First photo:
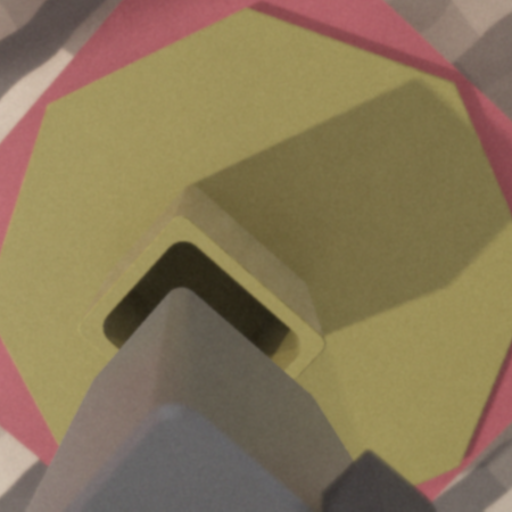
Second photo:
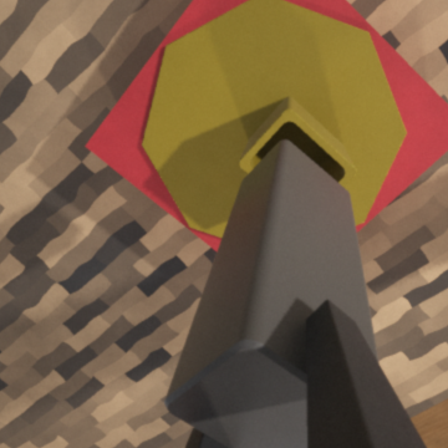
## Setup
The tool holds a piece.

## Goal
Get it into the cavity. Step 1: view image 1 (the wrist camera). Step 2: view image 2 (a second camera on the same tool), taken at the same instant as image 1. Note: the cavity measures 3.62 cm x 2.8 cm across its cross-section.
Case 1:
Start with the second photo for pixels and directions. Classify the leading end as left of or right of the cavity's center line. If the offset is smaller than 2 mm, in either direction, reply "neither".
neither
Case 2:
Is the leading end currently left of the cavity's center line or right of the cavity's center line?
left
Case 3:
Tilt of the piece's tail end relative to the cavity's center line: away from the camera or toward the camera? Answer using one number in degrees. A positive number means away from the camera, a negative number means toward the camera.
8
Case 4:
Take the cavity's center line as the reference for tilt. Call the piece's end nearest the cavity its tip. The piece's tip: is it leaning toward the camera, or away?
toward
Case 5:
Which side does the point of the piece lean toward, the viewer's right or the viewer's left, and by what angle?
The viewer's right, 3°
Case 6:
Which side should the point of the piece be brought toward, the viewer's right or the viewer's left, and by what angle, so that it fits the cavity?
The viewer's left, 3°
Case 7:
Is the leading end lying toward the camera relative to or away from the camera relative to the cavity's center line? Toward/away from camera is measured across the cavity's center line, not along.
toward
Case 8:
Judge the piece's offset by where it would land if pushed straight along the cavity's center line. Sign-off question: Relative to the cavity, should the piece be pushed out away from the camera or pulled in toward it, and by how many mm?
Out away from the camera, 1 mm
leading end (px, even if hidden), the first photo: x=204, y=397
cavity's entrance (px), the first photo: x=202, y=336
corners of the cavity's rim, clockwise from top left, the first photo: x=181, y=232, x=309, y=344, x=221, y=436, x=94, y=329
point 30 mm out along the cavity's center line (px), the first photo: x=196, y=387
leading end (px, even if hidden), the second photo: x=295, y=189
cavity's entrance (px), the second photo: x=297, y=168
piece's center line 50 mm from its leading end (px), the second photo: x=287, y=278
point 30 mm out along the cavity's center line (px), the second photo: x=298, y=190
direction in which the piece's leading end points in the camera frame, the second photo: [0.11, -0.46, 0.88]
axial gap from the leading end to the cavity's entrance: 32 mm
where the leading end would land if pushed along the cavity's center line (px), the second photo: x=294, y=165
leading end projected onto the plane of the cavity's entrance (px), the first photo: x=208, y=342
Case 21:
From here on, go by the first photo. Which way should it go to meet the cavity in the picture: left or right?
Left
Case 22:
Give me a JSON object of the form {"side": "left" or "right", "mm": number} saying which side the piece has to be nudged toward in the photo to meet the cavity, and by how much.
{"side": "left", "mm": 1}
